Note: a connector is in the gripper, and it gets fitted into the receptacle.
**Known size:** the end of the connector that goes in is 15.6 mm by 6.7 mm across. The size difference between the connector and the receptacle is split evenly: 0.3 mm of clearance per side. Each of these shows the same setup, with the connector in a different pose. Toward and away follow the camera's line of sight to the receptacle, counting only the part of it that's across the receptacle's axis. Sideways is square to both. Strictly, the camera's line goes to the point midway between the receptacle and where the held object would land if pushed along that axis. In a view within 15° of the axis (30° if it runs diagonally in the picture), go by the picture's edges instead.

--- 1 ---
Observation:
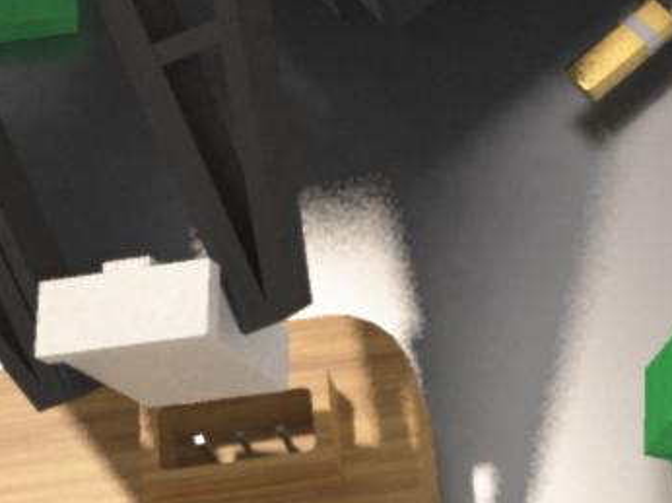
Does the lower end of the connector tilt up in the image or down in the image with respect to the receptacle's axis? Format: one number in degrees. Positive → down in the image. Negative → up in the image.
-5
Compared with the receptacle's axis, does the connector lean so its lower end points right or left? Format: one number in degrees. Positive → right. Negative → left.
14
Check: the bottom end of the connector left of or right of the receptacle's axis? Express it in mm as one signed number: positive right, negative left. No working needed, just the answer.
1
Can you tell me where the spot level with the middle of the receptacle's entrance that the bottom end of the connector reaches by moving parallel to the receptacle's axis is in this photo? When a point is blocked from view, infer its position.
(243, 407)

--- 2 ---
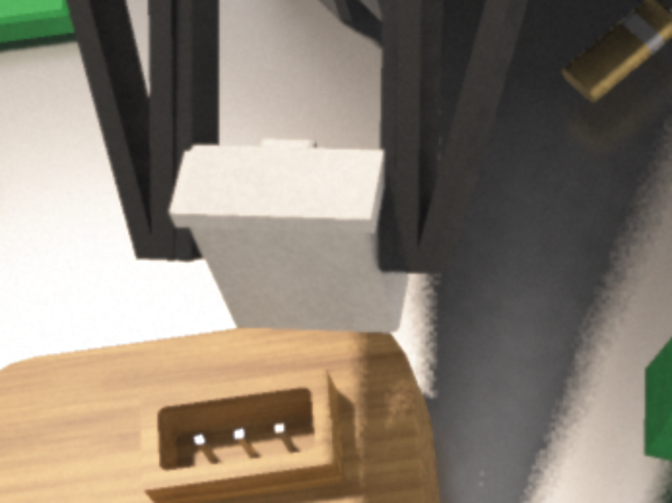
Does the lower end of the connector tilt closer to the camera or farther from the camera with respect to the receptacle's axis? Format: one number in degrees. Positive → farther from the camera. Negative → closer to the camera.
-8
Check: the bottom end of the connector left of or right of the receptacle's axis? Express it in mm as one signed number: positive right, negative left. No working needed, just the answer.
13
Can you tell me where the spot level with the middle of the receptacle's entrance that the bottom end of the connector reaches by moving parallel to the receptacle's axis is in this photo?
(367, 399)
